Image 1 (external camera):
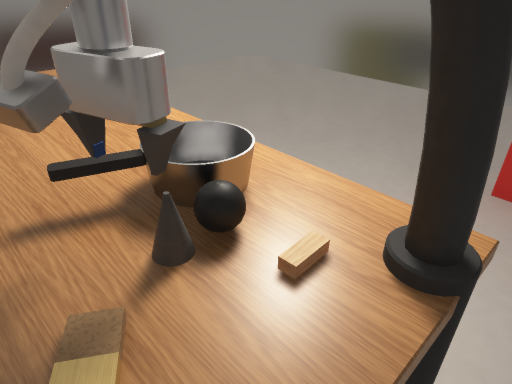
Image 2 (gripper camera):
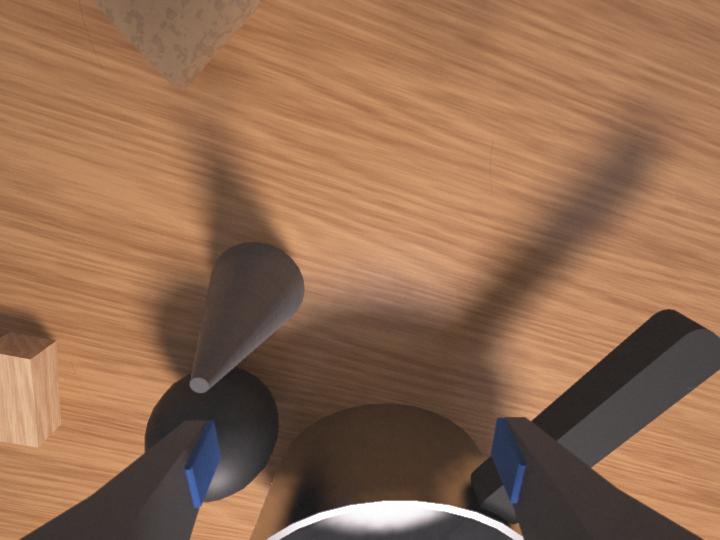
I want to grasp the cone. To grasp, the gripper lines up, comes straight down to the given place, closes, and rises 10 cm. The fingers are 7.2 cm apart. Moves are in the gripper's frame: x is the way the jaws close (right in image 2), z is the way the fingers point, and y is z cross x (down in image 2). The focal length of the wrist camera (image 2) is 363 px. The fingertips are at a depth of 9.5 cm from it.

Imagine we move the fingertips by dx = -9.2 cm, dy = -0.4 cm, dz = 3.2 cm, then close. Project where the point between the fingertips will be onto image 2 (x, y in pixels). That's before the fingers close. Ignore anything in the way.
(83, 355)

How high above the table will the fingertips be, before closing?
5.9 cm

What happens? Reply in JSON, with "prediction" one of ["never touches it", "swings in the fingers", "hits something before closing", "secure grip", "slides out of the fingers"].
{"prediction": "hits something before closing"}

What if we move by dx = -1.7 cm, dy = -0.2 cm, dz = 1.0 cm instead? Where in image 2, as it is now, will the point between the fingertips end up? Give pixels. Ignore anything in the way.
(296, 402)

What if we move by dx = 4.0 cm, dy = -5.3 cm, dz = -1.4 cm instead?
(586, 269)

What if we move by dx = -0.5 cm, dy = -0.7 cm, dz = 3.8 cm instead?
(340, 336)

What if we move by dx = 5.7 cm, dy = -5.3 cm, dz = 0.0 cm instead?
(625, 241)

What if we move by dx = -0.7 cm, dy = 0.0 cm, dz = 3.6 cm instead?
(335, 354)

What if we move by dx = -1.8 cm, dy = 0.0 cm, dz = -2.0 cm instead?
(269, 512)
